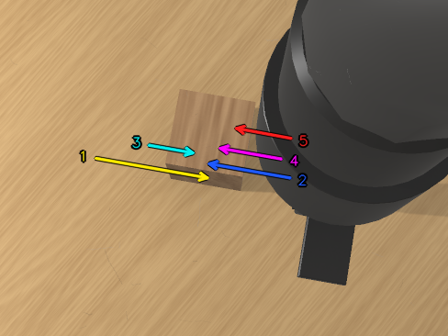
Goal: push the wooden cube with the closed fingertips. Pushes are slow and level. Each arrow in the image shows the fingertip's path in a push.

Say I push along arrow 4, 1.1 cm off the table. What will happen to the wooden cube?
It slides along with almost no turn.
